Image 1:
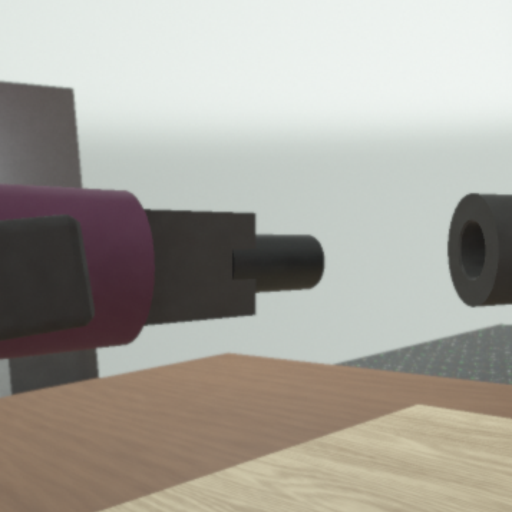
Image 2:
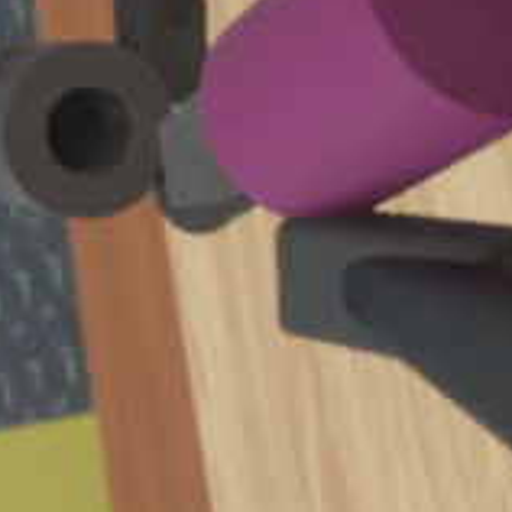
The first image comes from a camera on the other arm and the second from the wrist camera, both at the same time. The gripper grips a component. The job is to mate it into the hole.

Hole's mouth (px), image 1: (471, 250)
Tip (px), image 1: (309, 261)
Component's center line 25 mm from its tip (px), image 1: (109, 267)
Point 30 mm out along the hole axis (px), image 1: (267, 253)
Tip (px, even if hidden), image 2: (195, 192)
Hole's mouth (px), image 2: (91, 129)
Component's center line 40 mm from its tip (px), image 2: (411, 36)
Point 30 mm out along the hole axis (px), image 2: (209, 140)
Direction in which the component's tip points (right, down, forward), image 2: [-0.49, 0.37, 0.79]
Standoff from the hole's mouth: 23.5 mm
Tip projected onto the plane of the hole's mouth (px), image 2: (105, 176)
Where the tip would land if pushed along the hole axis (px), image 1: (458, 258)

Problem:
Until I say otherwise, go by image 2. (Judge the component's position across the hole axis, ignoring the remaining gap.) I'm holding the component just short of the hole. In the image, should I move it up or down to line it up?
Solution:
up

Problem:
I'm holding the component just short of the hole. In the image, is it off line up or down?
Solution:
down

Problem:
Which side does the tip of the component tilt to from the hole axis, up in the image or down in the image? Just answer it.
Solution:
Down

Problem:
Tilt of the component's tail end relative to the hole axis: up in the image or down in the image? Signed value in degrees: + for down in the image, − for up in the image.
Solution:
-18.8

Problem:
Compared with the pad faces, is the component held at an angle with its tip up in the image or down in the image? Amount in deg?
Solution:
Down, 19.1°

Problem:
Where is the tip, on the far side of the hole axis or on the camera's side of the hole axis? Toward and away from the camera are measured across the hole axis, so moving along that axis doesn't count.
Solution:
Far side

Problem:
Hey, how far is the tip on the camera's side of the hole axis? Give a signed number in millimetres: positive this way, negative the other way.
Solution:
-2.2

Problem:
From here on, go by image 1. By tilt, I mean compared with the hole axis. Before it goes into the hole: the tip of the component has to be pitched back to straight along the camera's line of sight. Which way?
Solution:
Toward the lens

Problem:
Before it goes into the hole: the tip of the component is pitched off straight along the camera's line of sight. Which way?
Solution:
Away from the lens

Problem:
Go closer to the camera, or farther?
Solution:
Closer.

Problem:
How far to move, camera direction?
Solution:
4.9 mm toward the camera.
